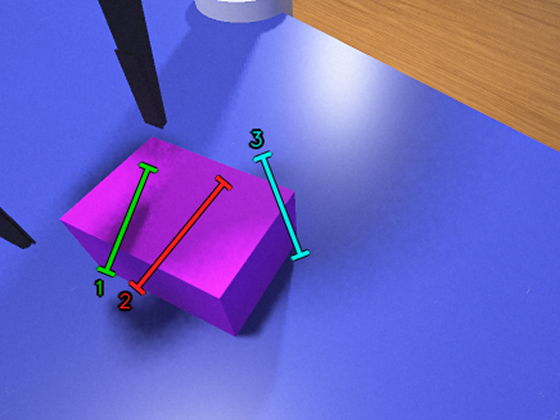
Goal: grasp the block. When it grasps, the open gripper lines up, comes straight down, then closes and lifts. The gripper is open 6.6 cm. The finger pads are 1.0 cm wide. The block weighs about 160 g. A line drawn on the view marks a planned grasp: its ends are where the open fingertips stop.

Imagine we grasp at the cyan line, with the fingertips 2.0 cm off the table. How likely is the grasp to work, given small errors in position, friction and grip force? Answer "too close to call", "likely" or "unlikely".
unlikely
